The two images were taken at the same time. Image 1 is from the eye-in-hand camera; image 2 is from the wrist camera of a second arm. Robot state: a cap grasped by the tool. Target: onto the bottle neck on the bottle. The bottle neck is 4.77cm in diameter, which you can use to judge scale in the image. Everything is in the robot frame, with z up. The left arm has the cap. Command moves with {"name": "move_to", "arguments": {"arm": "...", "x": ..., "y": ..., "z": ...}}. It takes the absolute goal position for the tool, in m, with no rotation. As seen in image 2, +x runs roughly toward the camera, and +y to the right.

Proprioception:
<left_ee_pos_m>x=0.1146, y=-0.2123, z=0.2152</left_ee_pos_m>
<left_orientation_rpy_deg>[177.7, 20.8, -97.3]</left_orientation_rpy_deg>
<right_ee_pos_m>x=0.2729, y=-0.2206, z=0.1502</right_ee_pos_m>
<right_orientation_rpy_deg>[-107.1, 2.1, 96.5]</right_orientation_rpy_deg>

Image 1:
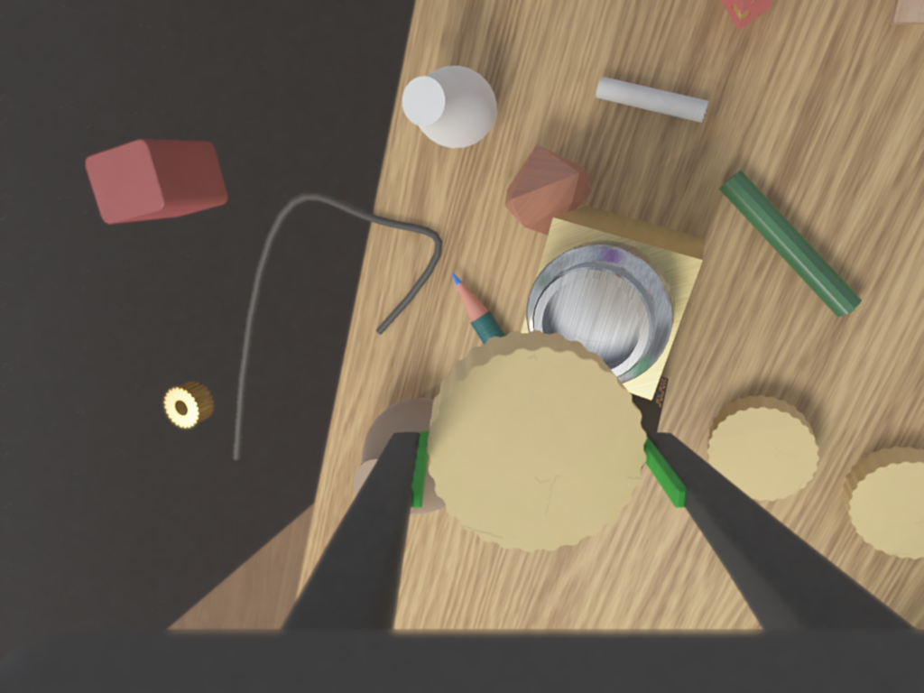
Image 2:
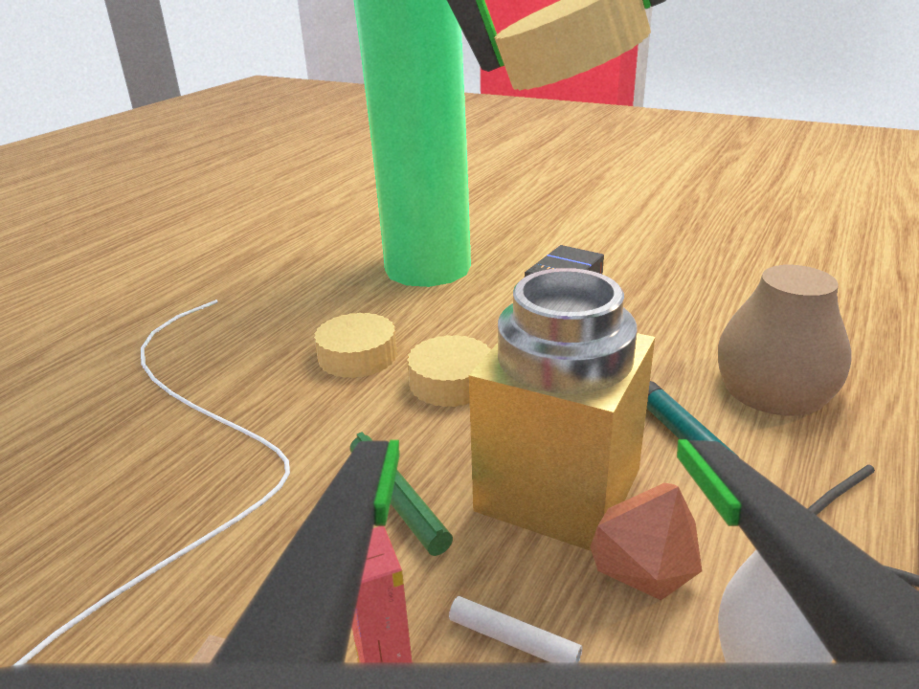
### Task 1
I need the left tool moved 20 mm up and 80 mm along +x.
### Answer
{"name": "move_to", "arguments": {"arm": "left", "x": 0.1946, "y": -0.2123, "z": 0.2352}}

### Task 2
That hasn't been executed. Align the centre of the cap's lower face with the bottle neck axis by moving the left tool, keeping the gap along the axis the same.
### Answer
{"name": "move_to", "arguments": {"arm": "left", "x": 0.1198, "y": -0.2128, "z": 0.2152}}

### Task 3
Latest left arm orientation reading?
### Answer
[177.7, 20.8, -97.3]
